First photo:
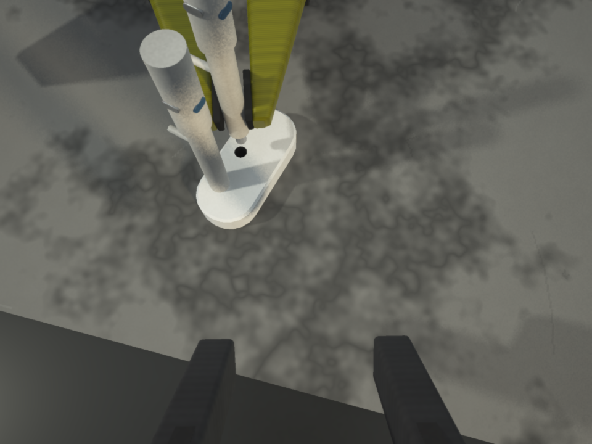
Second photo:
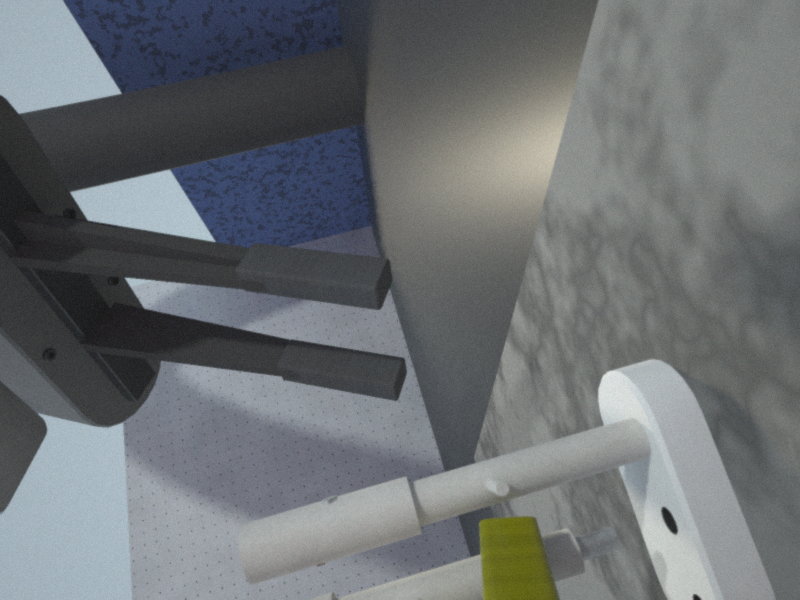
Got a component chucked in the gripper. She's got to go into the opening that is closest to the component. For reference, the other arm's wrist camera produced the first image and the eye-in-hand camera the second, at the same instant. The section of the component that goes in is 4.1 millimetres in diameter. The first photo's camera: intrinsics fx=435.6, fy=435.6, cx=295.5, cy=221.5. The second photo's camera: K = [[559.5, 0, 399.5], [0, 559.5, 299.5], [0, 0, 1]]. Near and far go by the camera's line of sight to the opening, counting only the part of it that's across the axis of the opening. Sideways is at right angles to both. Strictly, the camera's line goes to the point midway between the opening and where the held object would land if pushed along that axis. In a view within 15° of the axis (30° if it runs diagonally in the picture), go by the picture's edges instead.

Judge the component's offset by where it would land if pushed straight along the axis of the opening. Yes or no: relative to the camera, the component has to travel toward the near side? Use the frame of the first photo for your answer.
No

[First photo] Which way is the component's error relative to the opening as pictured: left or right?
Right
